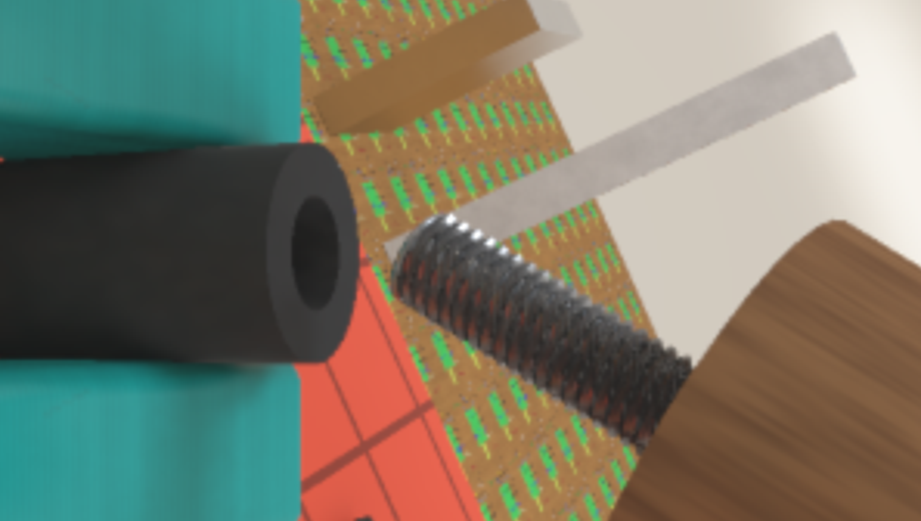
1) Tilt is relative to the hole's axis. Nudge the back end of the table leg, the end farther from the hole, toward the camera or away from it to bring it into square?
Away from it
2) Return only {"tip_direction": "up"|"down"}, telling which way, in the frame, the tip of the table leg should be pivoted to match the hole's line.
{"tip_direction": "down"}
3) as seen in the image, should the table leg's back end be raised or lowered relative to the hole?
it should be raised.
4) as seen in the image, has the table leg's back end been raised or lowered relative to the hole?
it's been lowered.
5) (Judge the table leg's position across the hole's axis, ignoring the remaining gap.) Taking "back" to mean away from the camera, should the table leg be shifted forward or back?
back
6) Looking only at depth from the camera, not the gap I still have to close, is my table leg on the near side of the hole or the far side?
It's on the near side.
